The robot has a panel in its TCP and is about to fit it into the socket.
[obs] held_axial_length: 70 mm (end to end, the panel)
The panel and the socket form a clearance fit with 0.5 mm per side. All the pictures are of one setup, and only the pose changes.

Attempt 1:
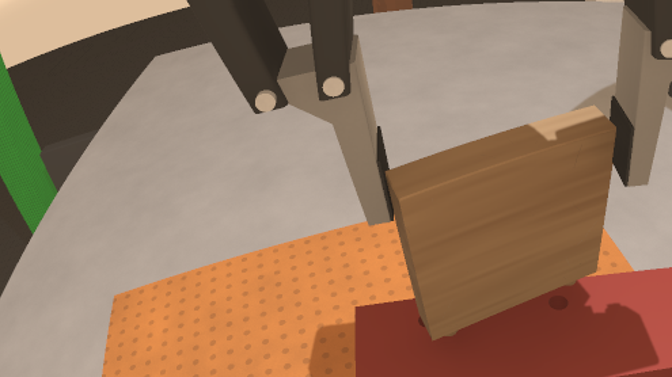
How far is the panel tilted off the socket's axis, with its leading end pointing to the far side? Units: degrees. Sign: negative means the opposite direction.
8
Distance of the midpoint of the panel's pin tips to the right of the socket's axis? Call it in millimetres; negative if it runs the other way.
6
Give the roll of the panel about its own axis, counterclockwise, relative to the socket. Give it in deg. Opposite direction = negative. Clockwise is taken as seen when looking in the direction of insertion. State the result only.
16
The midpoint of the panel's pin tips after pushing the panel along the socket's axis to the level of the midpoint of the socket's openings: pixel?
(510, 308)

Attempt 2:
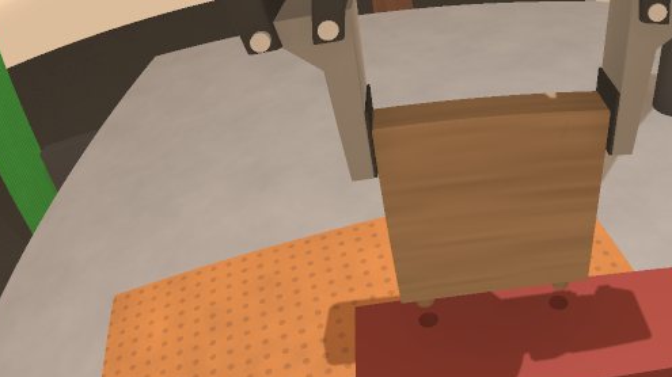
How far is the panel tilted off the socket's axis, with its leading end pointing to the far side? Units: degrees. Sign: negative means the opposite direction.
0
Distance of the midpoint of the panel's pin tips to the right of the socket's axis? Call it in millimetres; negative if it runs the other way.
0
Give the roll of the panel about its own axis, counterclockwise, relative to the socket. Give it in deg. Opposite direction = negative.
0
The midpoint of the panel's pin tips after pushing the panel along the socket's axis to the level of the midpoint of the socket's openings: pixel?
(493, 310)

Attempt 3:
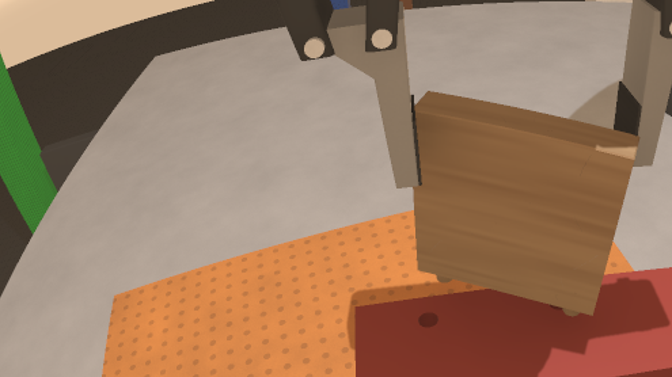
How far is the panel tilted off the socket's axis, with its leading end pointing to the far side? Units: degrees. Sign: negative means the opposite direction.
2
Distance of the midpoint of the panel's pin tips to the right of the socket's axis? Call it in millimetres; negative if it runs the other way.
5
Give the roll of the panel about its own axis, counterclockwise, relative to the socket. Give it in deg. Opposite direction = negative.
-26
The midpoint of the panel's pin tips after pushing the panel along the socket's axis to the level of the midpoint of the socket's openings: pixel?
(507, 302)

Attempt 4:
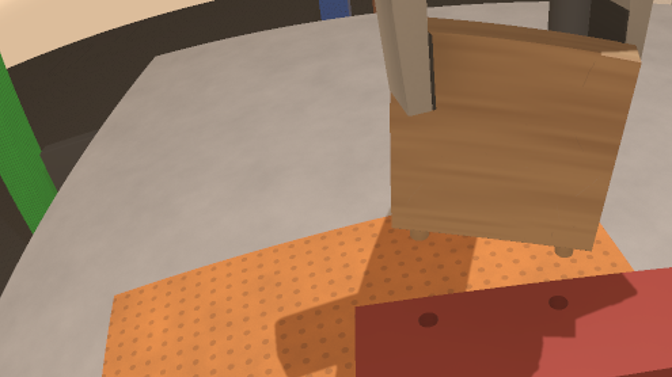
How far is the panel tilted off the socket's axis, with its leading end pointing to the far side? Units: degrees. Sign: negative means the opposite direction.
-1
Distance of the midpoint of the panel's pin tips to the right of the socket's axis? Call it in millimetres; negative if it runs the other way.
0
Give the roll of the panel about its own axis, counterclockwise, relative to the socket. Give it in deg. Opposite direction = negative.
-14
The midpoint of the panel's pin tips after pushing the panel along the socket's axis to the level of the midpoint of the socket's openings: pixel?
(492, 305)

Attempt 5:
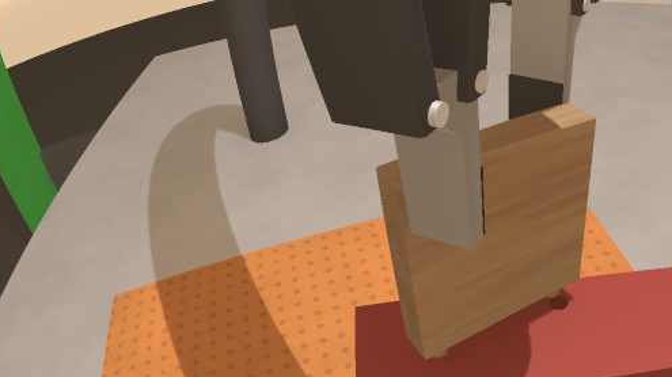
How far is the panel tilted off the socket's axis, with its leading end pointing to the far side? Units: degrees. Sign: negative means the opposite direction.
-1
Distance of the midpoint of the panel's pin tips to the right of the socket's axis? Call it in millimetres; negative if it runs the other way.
1
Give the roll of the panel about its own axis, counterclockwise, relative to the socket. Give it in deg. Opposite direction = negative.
26
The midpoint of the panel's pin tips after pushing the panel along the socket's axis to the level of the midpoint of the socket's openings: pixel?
(496, 325)

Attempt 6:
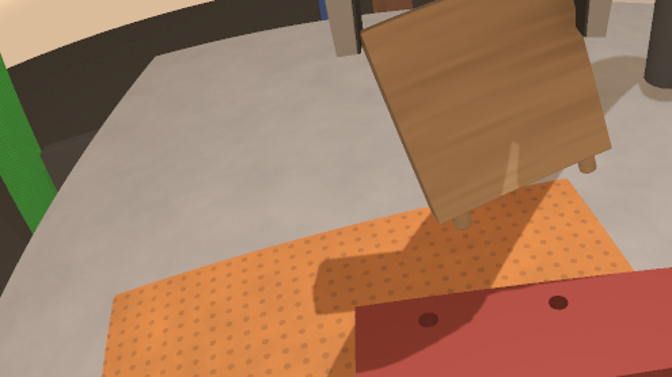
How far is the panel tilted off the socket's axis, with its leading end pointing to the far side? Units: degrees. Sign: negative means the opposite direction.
-11
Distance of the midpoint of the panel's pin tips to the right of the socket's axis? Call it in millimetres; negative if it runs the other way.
11
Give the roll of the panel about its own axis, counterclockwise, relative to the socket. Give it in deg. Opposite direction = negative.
13
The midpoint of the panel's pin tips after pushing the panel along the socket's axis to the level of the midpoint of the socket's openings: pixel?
(525, 274)

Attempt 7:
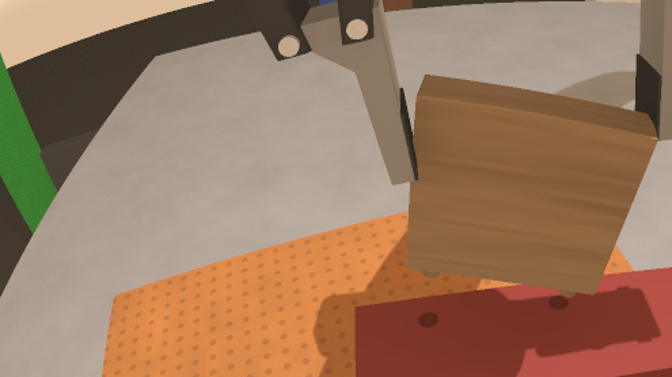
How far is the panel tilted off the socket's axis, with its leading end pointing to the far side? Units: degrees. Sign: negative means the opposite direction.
4
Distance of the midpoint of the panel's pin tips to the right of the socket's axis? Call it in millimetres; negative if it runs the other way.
2
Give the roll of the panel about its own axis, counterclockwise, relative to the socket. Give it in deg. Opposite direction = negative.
-13
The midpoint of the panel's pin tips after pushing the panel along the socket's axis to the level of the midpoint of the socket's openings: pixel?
(499, 307)
